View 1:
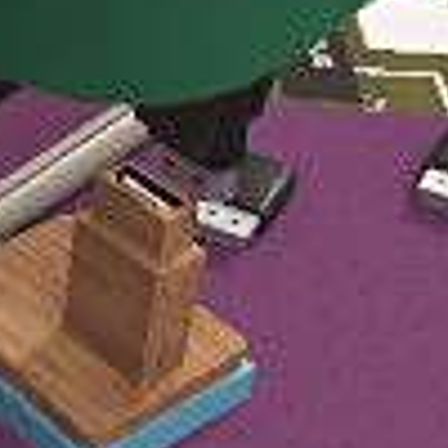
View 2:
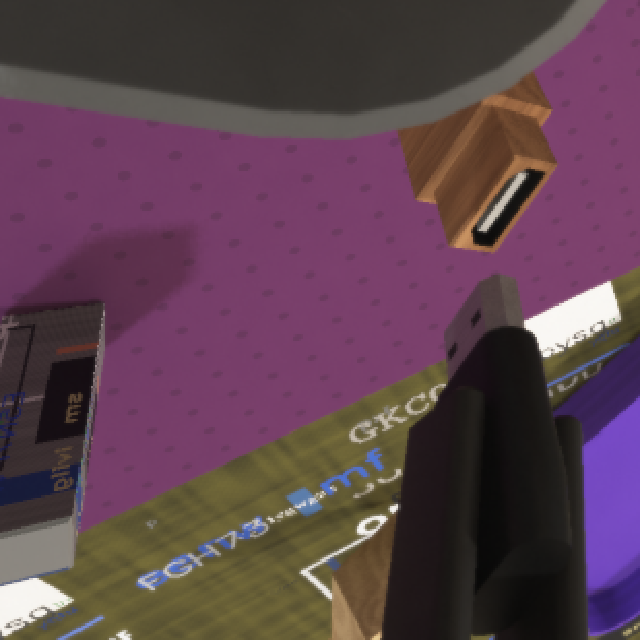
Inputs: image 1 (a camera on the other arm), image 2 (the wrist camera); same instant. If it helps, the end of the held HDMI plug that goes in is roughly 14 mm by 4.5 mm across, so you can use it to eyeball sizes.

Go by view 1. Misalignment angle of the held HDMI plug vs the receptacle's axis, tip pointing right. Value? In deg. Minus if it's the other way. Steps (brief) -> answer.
Tip at (193, 183)
10 mm back along its center line: (195, 138)
If it were straight, that would be at (202, 134)
The difference has a component of 6.5 px left
At about 6.31 px/mm, that's 6.5 / 6.31 = 1.0 mm
Its back end leans asin(1.0 / 10) = 6° that way, so its tip points right
Answer: 6
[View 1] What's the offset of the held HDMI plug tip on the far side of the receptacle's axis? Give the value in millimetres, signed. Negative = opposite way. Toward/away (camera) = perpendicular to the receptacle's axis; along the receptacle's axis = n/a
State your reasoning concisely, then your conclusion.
View 1: tip at (193, 183), receptacle at (146, 189)
View 2: tip at (475, 309), receptacle at (504, 207)
Let g be the gap along the axis, d the offset away from view 1's camera, and s the offset to the right in view 1
s ≈ 7.5 mm
In view 1 it looks 2.0 mm out along the axis: 0.81 g + 0.58 d - 0.01 s = 2.0
In view 2 it looks -8.3 mm across the axis (right is positive): 0.99 d - 0.14 s = -8.3
Solving: g = 7.8 mm, d = -7.3 mm
Answer: -7.3
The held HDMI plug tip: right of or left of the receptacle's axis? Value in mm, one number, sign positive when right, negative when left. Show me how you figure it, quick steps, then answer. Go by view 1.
Tip at (193, 183), receptacle at (146, 189)
Gap along the axis ≈ 7.9 mm
Pushed straight in, it lands at (186, 220)
Its miss has a component of 44.2 px right
Scale that way ≈ 5.87 px/mm
Offset = 44.2 / 5.87 = 7.5 mm
Answer: 7.5
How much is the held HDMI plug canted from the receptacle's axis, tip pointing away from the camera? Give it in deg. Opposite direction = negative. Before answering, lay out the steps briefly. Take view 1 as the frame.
Tip at (193, 183)
10 mm back along its center line: (195, 138)
If it were straight, that would be at (202, 134)
The difference has a component of 4.7 px towards the camera
At about 3.38 px/mm, that's 4.7 / 3.38 = 1.4 mm
Its back end leans asin(1.4 / 10) = 8° that way, so its tip points away from the camera
Answer: 8
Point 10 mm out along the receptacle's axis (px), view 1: (154, 142)
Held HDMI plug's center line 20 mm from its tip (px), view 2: (497, 469)
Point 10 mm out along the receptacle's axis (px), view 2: (527, 269)
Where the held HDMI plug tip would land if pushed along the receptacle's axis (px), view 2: (460, 259)
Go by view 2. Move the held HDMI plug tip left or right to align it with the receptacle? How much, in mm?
8.0 mm right
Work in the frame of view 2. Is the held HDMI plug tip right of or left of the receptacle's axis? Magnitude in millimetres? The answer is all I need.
8.0 mm left
